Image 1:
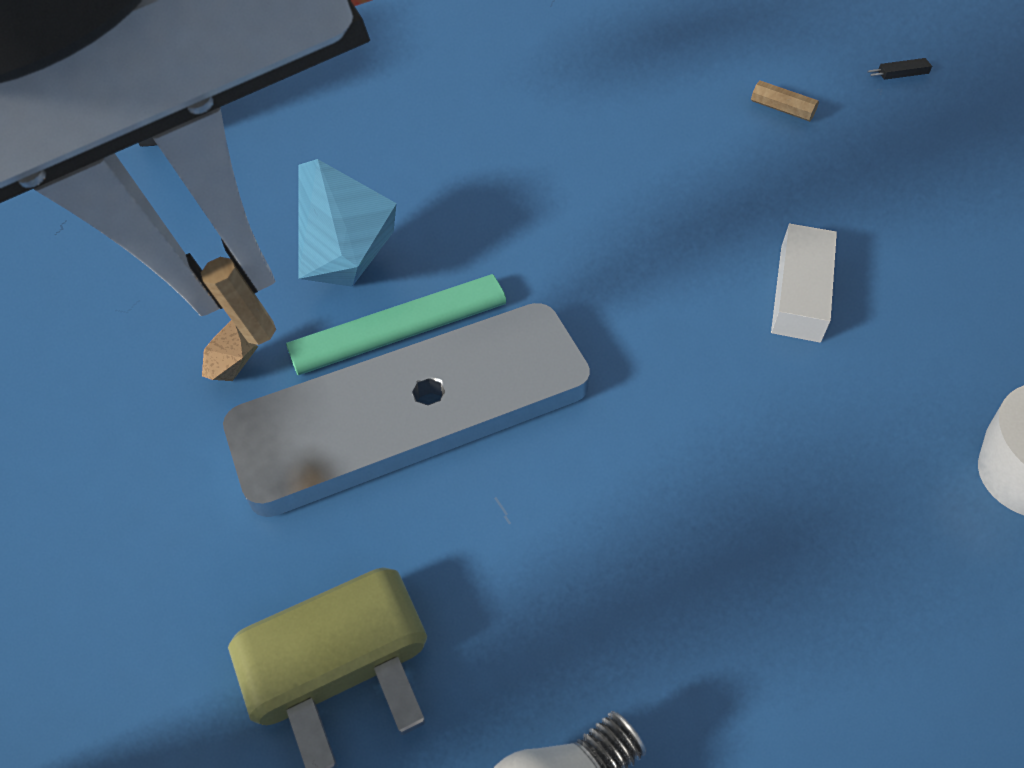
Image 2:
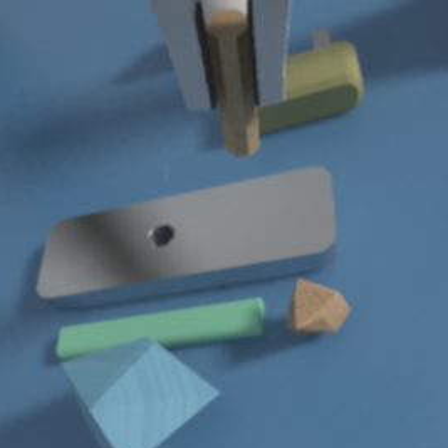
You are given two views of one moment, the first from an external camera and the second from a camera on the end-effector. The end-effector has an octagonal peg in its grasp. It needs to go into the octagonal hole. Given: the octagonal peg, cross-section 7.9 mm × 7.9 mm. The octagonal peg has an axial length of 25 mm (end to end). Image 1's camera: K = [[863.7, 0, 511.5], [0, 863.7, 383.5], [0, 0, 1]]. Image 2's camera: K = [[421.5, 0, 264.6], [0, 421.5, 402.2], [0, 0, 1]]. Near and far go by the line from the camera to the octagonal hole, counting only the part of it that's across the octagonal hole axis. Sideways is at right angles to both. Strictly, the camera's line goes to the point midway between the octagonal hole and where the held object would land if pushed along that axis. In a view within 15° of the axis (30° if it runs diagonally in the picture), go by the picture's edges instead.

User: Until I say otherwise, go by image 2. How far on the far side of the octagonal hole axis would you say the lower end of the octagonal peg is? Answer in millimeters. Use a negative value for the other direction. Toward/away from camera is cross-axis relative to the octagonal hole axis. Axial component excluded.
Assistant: -25.6

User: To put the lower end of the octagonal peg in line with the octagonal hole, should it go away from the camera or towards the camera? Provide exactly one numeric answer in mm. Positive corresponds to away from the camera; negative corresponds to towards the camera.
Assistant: 25.6

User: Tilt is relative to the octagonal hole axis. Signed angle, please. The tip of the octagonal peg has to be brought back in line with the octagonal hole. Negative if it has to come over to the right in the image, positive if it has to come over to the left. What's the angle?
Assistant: -8°

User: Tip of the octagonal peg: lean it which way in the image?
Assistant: Right

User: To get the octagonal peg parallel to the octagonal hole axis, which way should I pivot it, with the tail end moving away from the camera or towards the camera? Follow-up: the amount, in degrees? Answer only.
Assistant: away, 5 deg

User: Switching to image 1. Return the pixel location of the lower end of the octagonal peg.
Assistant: [260, 331]

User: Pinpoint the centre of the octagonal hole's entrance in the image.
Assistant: [428, 390]

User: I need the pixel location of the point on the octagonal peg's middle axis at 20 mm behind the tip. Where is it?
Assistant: [226, 282]

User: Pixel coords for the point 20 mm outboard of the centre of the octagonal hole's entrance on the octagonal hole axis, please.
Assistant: [422, 349]

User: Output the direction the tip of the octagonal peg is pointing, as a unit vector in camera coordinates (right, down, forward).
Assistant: [0.18, 0.54, 0.82]

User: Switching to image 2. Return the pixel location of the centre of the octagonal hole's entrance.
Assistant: [161, 235]

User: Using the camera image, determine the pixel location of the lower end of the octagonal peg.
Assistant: [242, 144]

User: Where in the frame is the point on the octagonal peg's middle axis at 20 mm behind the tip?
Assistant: [230, 51]

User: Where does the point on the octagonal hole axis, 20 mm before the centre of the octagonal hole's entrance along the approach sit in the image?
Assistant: [131, 188]

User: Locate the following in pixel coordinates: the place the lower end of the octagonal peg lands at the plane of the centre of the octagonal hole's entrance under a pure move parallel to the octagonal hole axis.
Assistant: [273, 242]

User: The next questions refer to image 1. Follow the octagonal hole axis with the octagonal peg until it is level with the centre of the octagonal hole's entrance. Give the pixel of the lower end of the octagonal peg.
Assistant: [289, 406]
